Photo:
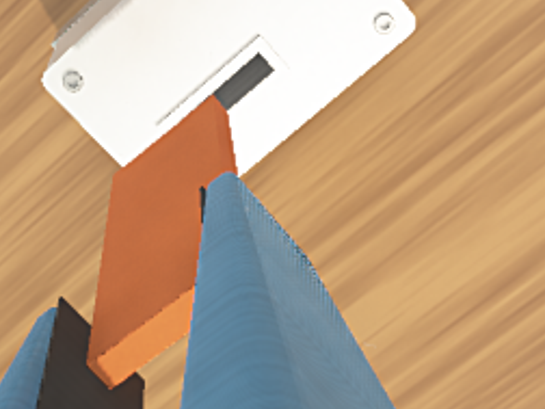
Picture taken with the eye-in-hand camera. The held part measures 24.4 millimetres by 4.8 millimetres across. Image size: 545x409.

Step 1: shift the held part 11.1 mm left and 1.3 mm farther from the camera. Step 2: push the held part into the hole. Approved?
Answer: Not yet. That move goes the wrong way. Turn the held part 2 deg counterclockwise, as seen from its tail end. Move the held part 11.1 mm right and 1.3 mm farther from the camera. Then slide it straight in.
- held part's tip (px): (170, 144)
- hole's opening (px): (222, 99)
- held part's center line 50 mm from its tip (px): (169, 255)
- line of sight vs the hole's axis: 17 deg
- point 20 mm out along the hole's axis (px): (226, 128)
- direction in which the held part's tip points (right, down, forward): [0.00, -0.43, 0.90]
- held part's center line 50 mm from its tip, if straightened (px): (169, 255)
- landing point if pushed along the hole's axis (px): (170, 98)
